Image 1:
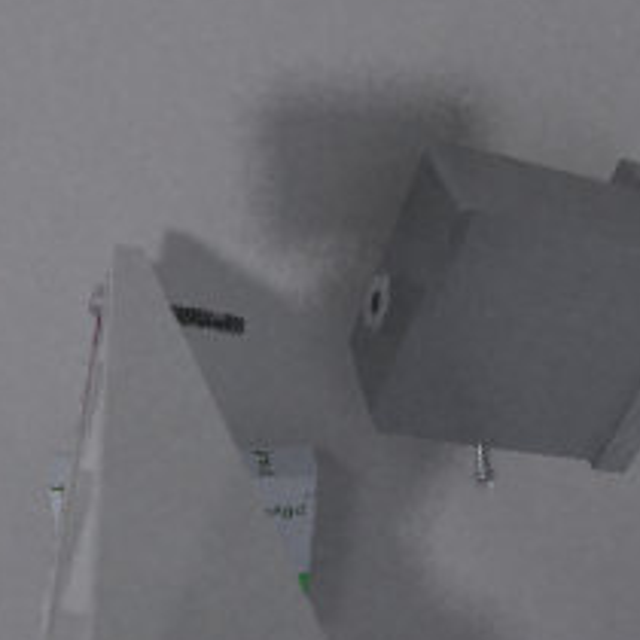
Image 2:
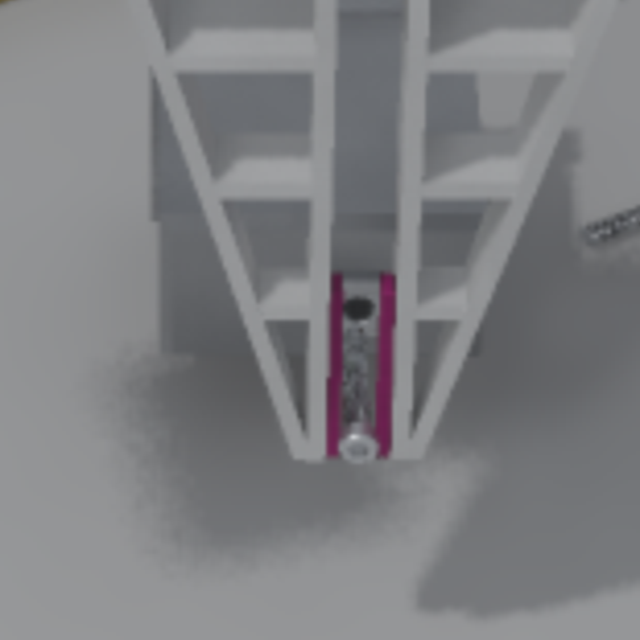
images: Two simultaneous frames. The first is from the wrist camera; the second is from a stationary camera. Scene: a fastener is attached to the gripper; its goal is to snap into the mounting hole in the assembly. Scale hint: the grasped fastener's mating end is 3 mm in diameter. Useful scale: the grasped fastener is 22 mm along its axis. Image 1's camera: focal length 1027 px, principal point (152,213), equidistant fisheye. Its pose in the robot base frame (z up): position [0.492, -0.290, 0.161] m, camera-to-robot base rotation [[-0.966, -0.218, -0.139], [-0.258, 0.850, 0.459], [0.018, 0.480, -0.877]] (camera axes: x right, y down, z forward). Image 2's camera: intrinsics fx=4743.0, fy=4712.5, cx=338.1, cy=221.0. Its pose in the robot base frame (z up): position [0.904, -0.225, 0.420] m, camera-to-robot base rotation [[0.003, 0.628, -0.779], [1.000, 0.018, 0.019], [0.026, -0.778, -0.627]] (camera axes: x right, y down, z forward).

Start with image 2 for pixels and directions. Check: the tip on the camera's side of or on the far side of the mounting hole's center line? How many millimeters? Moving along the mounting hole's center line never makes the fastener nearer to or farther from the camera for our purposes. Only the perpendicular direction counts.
17 mm to the camera's side
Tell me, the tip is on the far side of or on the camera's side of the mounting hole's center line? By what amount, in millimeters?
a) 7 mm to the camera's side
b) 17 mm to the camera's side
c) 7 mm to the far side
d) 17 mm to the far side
b
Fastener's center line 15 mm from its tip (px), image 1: (141,307)
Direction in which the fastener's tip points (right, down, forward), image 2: [-0.03, -0.63, 0.78]
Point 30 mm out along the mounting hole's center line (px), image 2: (366,462)
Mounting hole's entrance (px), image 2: (358,310)
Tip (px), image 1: (243,326)
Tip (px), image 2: (353,332)
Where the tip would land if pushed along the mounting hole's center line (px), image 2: (347,207)
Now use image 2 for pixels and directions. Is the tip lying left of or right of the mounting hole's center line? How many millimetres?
1 mm left
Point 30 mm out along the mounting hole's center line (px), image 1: (198,268)
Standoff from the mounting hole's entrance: 25 mm
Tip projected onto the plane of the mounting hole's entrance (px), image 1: (401,354)
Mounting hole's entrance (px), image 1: (374,301)
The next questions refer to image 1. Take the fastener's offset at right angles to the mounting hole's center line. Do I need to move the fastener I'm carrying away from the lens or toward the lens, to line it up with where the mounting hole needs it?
I need to move it away from the lens.
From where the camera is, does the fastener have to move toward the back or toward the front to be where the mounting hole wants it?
back
